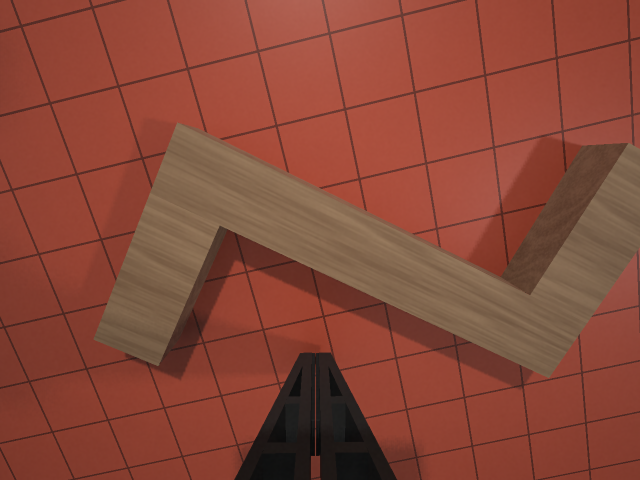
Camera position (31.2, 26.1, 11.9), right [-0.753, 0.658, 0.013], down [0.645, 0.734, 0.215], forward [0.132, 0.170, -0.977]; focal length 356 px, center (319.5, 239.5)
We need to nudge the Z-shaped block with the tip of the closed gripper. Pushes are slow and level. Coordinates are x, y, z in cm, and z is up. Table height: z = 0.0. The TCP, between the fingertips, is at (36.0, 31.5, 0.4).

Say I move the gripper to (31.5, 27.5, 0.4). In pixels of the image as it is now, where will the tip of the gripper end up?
(335, 199)

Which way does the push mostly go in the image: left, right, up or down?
up

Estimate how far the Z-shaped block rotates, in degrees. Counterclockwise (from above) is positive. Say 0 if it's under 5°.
-17
